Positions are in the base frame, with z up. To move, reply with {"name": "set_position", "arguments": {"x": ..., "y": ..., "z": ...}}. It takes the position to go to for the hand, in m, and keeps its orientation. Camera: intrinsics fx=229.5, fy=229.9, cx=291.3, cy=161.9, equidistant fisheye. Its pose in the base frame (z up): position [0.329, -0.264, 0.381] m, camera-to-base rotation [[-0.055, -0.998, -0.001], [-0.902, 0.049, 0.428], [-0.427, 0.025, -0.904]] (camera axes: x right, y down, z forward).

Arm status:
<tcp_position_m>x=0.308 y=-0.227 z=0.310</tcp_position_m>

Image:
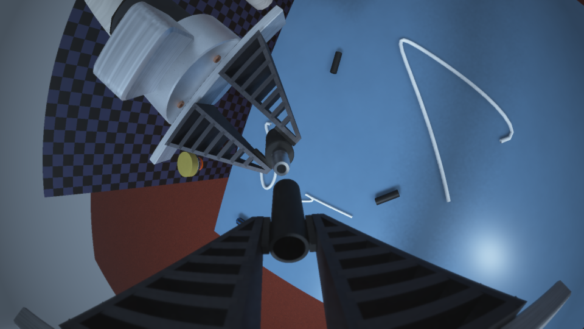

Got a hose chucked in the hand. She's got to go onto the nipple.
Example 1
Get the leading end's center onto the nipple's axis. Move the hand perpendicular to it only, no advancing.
{"name": "set_position", "arguments": {"x": 0.314, "y": -0.227, "z": 0.313}}

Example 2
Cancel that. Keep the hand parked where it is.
{"name": "set_position", "arguments": {"x": 0.308, "y": -0.227, "z": 0.310}}
